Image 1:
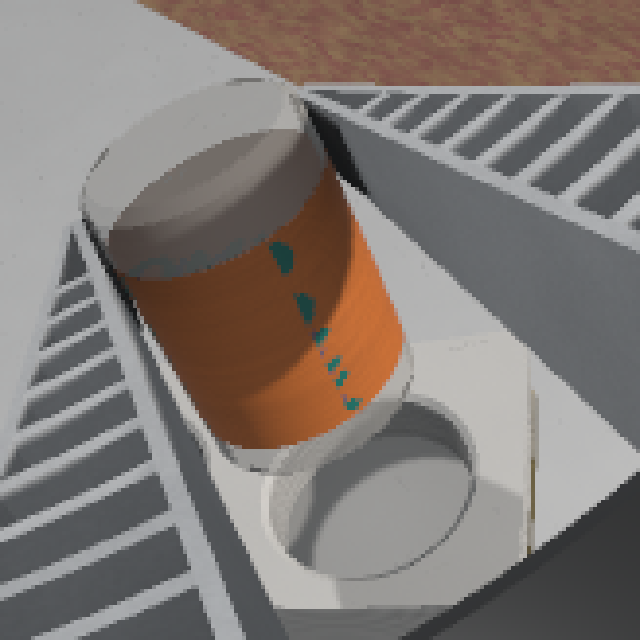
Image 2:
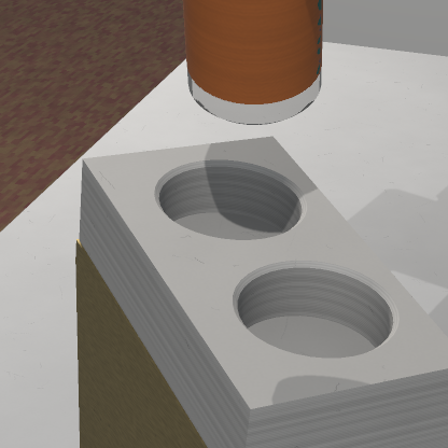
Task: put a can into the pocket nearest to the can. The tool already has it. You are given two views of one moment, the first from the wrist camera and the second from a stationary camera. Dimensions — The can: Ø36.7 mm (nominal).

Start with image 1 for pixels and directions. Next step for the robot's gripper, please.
Swing the can's back end 3° to the right and 14° toward the viewer, pivoting on its leading end. Shift the can 3.5 mm to the right. Then push it straight in.

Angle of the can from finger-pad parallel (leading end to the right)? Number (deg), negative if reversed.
0
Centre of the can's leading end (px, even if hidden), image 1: [315, 400]
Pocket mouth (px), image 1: [368, 482]
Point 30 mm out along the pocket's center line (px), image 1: [341, 410]
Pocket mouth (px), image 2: [231, 198]
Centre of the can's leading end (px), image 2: [255, 86]
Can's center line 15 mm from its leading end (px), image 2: [254, 42]
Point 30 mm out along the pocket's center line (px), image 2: [241, 106]
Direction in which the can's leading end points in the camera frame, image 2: [-0.03, 0.67, 0.74]
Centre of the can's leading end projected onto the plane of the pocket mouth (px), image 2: [241, 202]
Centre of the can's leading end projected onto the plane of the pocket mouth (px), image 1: [352, 492]

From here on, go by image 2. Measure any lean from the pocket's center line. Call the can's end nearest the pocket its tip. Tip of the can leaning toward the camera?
No

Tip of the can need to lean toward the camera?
Yes
